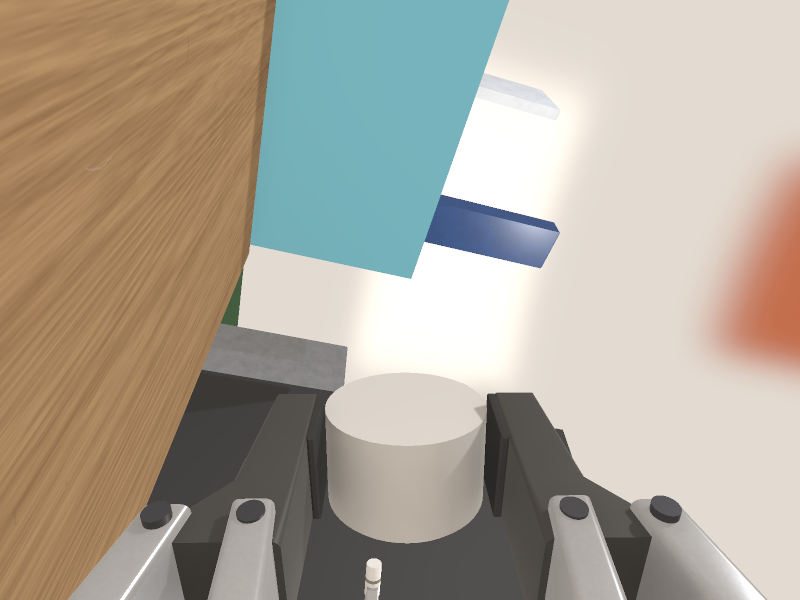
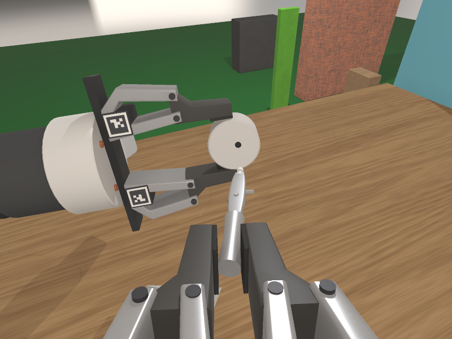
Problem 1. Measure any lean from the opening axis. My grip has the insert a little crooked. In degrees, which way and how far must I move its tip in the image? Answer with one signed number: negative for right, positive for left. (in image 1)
4°

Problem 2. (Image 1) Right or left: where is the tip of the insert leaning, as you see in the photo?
right

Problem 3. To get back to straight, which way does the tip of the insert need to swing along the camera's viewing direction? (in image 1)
Toward the camera

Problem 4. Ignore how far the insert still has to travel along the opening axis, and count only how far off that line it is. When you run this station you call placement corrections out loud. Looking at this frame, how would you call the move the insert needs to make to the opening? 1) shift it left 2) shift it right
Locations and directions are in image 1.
2

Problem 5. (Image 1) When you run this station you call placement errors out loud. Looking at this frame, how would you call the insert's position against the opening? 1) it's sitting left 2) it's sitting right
1
